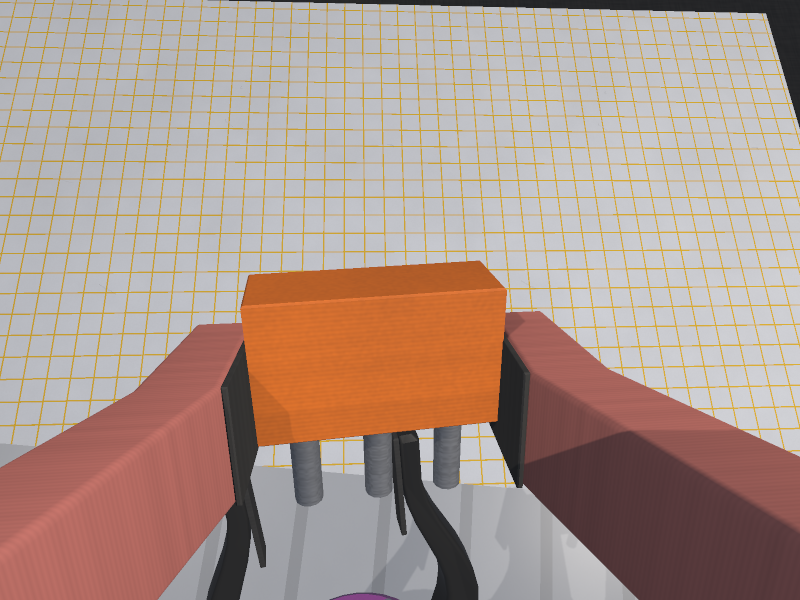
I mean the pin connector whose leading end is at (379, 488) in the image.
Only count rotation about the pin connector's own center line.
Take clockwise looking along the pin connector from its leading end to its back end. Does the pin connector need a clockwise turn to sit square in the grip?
no
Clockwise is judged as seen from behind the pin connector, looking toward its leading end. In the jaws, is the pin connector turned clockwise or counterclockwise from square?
counterclockwise
